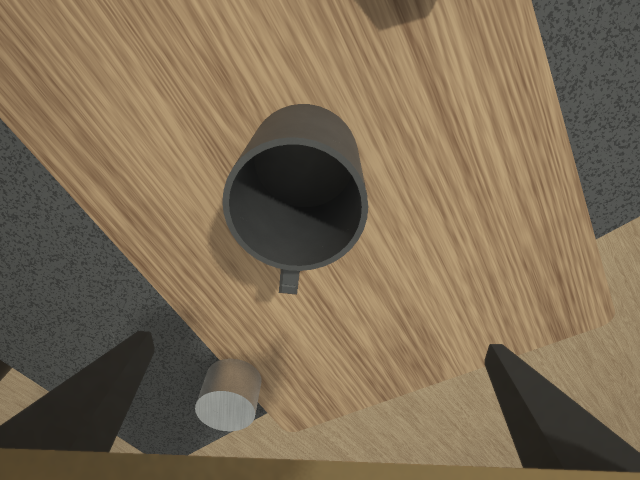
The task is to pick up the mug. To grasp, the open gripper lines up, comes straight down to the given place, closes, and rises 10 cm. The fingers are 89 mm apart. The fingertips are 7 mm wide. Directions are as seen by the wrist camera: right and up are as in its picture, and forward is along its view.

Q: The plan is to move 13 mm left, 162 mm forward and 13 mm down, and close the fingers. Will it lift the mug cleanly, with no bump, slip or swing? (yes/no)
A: no

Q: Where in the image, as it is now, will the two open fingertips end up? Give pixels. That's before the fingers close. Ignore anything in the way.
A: [233, 299] and [367, 304]

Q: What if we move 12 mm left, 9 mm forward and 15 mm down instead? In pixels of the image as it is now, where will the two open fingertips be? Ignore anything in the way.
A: [124, 386] and [433, 397]

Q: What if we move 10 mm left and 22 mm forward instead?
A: [148, 323] and [425, 333]
